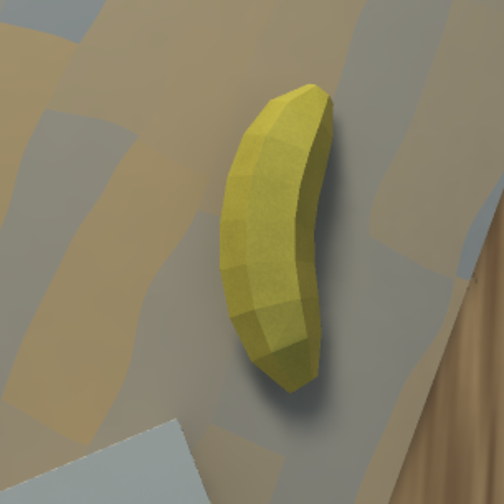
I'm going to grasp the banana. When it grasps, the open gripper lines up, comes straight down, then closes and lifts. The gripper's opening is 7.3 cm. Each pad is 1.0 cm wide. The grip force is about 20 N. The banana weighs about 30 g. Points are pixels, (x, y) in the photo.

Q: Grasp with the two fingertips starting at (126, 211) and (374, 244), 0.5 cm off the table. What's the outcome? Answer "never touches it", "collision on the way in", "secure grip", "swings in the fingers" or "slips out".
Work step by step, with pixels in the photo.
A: Way in: clear.
The fingers overlap it by 1.8 cm from their tips.
Width at the pads: 2.7 cm
Once gripped, the pads press on it head-on.
Weight: about 30 g
Center of mass: (277, 228), 0.3 cm horizontally from the middle of where it's gripped
The pads can hold that.
Answer: secure grip
